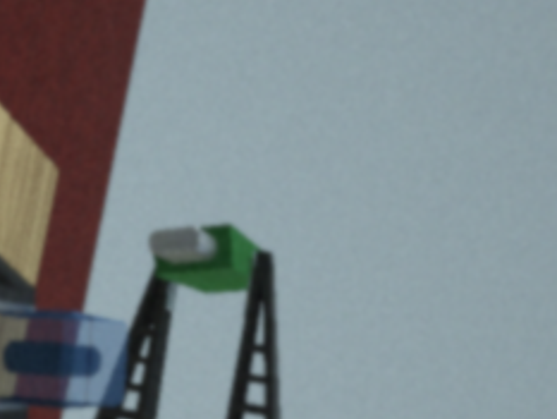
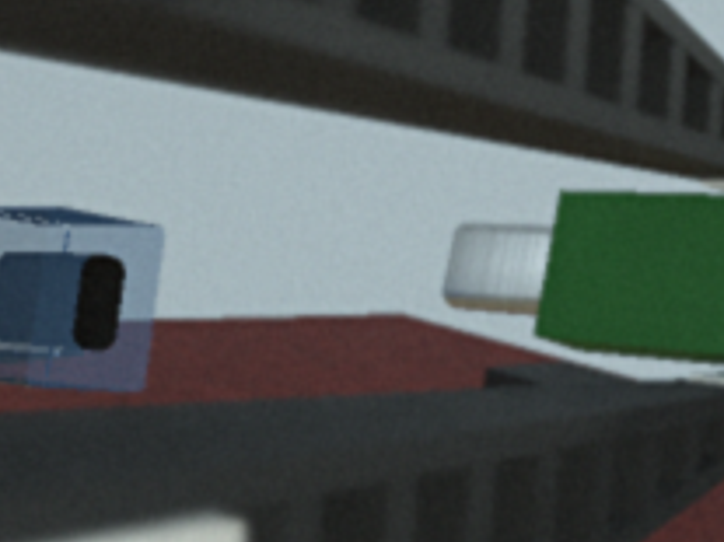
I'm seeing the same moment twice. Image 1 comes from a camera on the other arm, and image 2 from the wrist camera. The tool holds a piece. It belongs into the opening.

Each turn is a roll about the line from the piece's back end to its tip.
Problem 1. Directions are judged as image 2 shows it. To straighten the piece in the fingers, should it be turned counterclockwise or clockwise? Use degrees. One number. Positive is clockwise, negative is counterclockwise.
-11.6
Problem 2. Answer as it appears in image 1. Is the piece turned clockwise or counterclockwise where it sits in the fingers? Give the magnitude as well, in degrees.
Counterclockwise, 11.6°
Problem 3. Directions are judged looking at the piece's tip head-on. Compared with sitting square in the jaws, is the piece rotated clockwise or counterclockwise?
Counterclockwise
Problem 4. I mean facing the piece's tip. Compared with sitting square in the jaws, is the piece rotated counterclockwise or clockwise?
Counterclockwise
